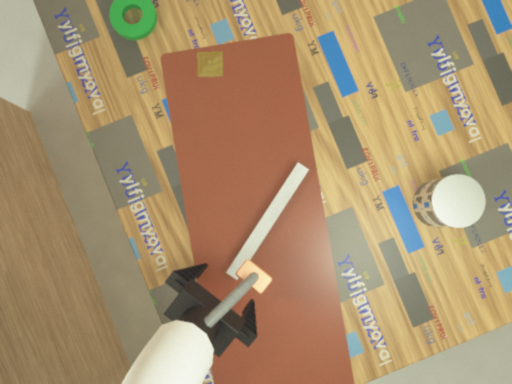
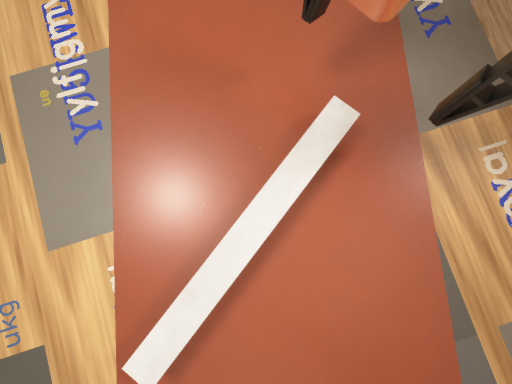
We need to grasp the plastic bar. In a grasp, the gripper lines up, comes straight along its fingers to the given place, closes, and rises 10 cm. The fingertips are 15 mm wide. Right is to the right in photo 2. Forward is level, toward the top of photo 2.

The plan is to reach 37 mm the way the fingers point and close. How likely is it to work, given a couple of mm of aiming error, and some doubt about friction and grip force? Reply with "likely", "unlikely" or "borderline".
likely
